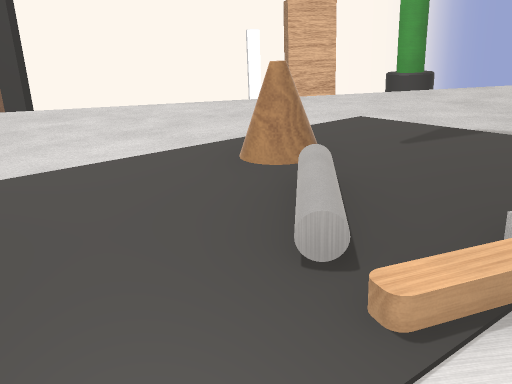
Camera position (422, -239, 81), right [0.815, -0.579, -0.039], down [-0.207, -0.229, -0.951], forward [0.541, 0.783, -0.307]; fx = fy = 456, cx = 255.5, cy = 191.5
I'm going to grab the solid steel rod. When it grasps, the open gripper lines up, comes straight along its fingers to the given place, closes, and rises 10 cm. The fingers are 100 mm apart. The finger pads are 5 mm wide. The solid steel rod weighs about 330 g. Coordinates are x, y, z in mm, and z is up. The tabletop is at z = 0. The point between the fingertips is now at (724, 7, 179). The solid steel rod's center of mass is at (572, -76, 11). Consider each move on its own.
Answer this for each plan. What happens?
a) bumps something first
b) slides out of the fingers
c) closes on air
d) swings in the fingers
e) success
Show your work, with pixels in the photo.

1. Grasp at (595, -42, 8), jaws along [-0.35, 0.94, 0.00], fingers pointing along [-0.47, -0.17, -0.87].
Open fingertips: (238, 162) and (388, 182)
Their height above the table: 8 mm
Way in: clear.
The fingers overlap it by 16 mm from their tips.
Width at the pads: 27 mm
Once gripped, the pads press on it about 25° from head-on.
Weight: about 330 g
Center of mass: (317, 189)
That's more twist than the pads can resist.
Answer: d

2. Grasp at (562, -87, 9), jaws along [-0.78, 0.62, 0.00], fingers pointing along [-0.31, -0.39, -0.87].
Open fingertips: (213, 203) and (425, 200)
Their height above the table: 9 mm
Way in: clear.
The fingers overlap it by 16 mm from their tips.
Width at the pads: 20 mm
Once gripped, the pads press on it head-on.
Weight: about 330 g
Center of mass: (317, 189)
The pads can hold that.
Answer: e

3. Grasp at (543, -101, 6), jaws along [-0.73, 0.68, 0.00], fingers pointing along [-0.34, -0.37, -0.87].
Open fingertips: (193, 223) and (427, 227)
Their height above the table: 6 mm
Way in: clear.
The fingers overlap it by 19 mm from their tips.
Width at the pads: 20 mm
Once gripped, the pads press on it head-on.
Weight: about 330 g
Center of mass: (317, 189)
The pads can hold that.
Answer: e
